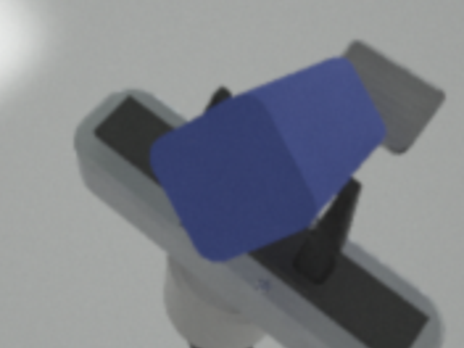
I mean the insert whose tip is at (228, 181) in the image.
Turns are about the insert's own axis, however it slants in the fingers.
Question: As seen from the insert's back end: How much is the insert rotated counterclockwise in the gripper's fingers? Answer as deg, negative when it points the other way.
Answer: 28
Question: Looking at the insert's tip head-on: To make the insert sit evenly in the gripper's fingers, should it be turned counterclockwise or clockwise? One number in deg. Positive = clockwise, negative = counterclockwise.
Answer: -28
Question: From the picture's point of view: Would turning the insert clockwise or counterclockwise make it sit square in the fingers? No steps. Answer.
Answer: Counterclockwise
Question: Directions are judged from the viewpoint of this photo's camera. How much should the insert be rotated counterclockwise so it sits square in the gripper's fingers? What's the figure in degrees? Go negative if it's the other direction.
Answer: 28
